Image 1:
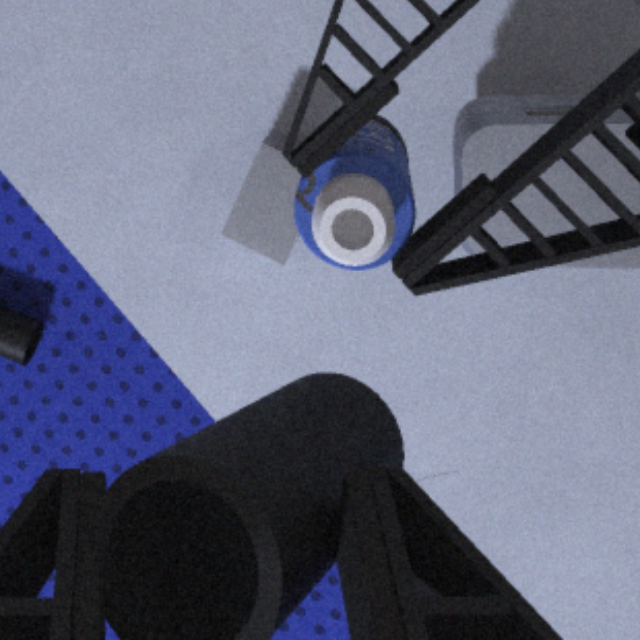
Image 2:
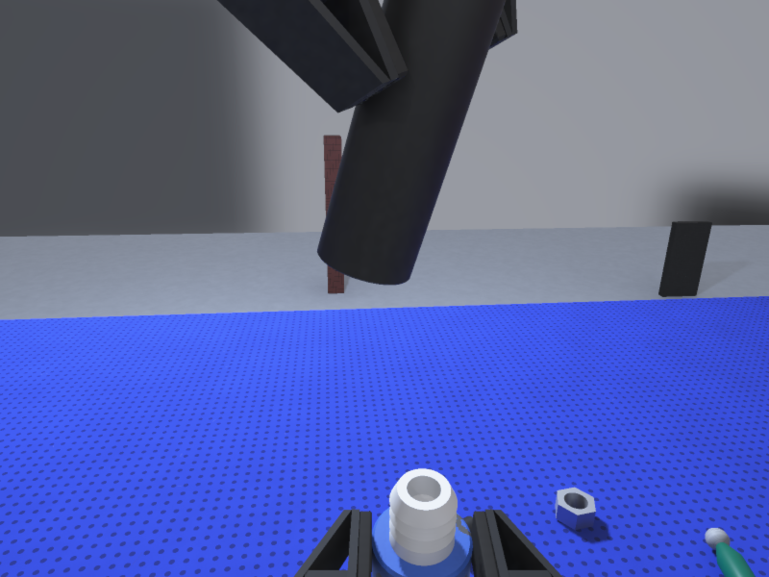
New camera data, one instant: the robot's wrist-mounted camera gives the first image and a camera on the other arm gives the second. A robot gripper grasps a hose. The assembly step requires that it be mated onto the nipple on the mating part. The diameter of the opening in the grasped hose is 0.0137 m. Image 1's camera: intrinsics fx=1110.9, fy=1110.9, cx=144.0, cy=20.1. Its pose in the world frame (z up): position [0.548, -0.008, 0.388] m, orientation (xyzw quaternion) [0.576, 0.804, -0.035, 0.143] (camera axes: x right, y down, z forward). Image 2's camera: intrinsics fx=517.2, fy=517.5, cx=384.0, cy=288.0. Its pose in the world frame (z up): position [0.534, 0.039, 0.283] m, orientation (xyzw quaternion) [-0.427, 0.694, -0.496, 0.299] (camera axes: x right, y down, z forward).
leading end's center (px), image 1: x=333, y=445
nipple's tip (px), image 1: x=352, y=229
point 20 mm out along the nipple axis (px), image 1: x=349, y=262
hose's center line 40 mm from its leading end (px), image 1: x=218, y=536
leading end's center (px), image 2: x=363, y=263
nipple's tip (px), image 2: x=423, y=488
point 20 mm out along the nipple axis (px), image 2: x=427, y=403
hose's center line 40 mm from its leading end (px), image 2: x=435, y=29
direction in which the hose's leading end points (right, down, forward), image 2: [-0.29, 0.89, 0.36]
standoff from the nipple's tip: 41 mm
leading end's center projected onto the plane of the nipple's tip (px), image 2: x=366, y=442
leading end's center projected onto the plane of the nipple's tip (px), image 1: x=342, y=336
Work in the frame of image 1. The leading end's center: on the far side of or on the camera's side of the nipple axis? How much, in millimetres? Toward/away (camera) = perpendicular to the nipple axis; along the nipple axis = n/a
far side, 17 mm
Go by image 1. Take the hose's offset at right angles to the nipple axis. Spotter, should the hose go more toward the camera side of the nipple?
Yes
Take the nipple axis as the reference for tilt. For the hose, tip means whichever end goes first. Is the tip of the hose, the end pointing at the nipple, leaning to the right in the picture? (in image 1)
Yes
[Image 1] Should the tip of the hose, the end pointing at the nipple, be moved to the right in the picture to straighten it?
No
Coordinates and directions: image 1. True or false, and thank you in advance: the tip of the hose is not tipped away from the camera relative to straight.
False
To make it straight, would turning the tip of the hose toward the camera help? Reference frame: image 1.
Yes
